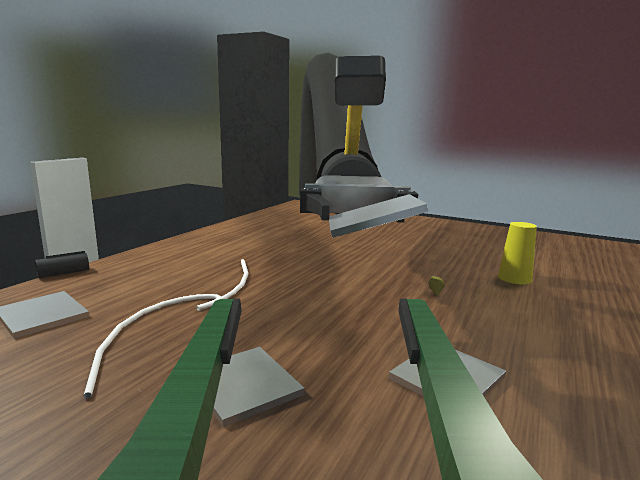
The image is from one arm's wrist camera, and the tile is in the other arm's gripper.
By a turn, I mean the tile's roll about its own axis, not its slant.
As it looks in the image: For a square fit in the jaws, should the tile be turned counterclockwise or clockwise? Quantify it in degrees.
Clockwise, 17°
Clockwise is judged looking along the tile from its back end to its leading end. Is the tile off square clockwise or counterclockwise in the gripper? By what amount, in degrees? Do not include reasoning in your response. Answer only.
Clockwise, 17°
